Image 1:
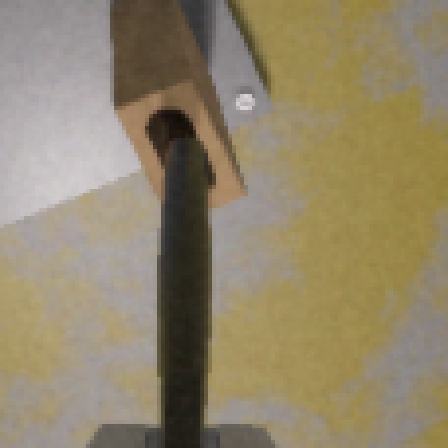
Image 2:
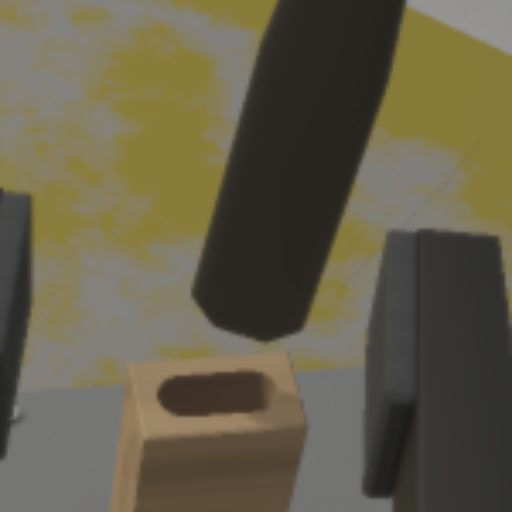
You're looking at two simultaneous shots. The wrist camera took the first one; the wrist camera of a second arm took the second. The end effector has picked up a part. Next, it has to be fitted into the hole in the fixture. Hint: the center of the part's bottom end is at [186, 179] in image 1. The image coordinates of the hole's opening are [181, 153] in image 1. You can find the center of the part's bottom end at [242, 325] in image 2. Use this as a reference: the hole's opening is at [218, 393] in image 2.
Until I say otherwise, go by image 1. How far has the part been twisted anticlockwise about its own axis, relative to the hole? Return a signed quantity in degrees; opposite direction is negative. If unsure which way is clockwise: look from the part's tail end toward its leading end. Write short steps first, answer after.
Across its leading end, its midline runs from [173, 179] to [198, 179]
Matched to the hole, that would run from [175, 184] to [197, 174]
So it's rolled about 25° clockwise
Final answer: -25
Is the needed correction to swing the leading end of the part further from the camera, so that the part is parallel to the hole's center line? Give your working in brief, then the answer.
If it were straight, the part would be seen about 23° from end-on
It's seen about 18° from end-on
Its tail end leans 23 - 18 = 5° nearer to the camera, so its leading end points further from the camera
Final answer: no
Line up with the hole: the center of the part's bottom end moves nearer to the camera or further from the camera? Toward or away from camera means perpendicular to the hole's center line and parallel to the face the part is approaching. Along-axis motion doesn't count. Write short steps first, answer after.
Image 1: leading end at [186, 179], hole at [181, 153]
Image 2: leading end at [242, 325], hole at [218, 393]
Let g be the gap along the axis, d the offset away from image 1's camera, and s the offset to the right in image 1
s ≈ 0.1 mm
In image 1 it looks 4.1 mm out along the axis: 0.37 g + 0.93 d = 4.1
In image 2 it looks 9.8 mm out along the axis: 0.63 g - 0.06 d - 0.77 s = 9.8
Solving: g = 15.5 mm, d = -1.8 mm
Final answer: further
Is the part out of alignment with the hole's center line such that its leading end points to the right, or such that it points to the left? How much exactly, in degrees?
right, 3°
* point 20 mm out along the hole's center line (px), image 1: [189, 200]
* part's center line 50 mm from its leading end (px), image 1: [184, 309]
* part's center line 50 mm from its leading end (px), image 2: [329, 46]
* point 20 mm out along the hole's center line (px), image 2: [234, 302]
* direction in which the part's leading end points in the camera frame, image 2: [-0.20, 0.70, 0.69]
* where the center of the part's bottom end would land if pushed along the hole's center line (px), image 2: [229, 395]
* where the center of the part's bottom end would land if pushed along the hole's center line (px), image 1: [180, 144]
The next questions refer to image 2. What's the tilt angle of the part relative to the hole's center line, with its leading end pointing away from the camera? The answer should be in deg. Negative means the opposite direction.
-4
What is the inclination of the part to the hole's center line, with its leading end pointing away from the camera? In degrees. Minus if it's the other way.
-4
